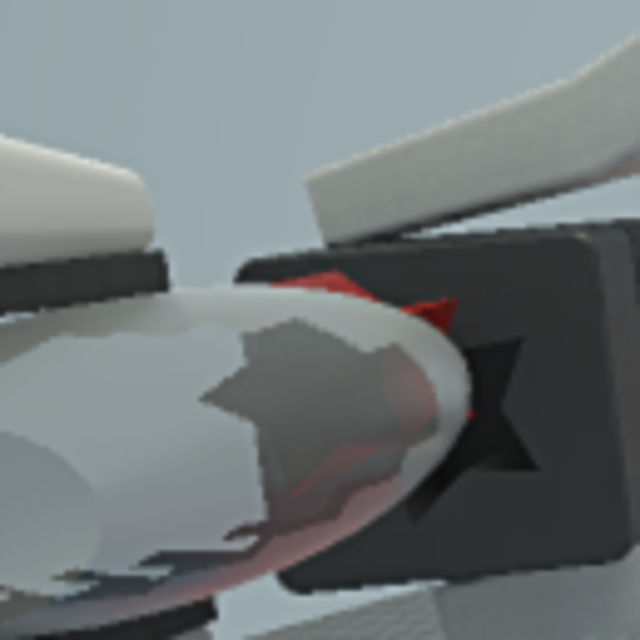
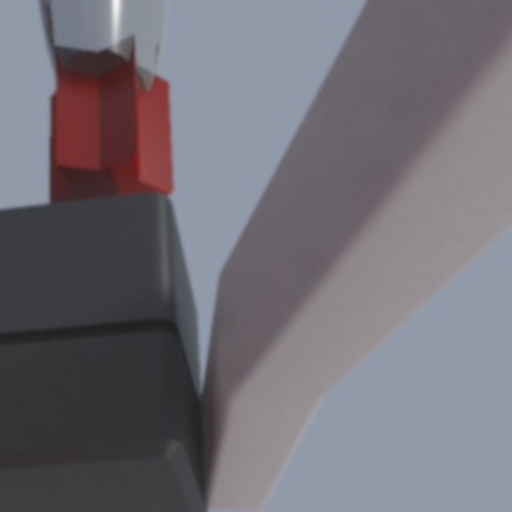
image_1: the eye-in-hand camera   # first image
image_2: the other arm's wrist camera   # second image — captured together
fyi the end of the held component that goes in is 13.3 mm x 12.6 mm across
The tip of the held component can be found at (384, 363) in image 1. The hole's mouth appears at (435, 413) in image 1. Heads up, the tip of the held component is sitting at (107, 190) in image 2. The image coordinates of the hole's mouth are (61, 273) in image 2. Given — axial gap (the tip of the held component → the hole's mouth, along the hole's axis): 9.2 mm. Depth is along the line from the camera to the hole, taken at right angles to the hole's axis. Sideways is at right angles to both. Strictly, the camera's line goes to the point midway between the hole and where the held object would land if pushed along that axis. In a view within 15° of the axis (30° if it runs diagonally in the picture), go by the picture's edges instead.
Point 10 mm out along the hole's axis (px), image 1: (393, 433)
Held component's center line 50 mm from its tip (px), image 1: (48, 480)
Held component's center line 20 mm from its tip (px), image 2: (104, 34)
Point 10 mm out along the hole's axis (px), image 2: (61, 188)
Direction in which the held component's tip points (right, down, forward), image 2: [0.02, 0.94, -0.33]
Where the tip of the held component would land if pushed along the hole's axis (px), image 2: (108, 269)
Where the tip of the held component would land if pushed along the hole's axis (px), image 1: (423, 350)

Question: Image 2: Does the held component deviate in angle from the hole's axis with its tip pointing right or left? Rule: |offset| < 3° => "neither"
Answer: neither

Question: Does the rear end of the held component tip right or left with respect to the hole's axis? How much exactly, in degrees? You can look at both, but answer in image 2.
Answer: 0°

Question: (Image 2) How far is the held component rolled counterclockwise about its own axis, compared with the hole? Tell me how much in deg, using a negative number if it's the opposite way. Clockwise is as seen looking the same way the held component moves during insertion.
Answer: 0

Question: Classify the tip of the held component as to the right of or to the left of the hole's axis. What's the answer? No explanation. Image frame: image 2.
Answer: Right

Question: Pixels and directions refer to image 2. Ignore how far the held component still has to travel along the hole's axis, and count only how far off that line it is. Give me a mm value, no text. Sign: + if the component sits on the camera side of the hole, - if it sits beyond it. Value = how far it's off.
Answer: 0.7

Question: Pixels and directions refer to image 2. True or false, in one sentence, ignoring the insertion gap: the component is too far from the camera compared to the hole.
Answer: False, it is not too far from the camera.
